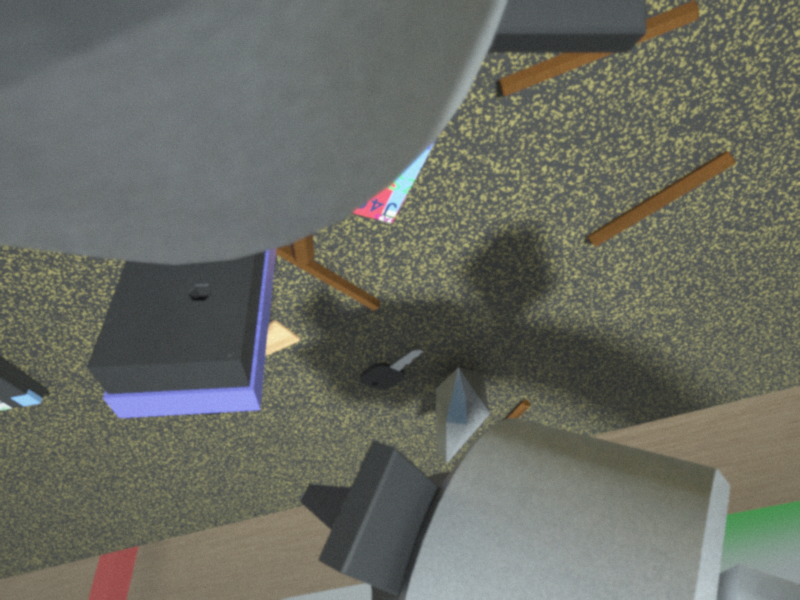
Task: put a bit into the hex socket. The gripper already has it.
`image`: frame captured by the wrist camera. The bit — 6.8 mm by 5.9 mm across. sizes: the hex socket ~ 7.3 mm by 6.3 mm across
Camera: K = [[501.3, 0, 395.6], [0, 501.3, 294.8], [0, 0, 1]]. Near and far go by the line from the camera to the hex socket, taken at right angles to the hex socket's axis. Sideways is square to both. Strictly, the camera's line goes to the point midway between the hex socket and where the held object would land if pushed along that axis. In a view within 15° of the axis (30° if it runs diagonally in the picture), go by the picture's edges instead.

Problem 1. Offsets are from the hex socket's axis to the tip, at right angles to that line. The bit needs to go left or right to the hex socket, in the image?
Left

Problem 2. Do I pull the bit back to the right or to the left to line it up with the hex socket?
left

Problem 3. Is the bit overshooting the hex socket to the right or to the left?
right
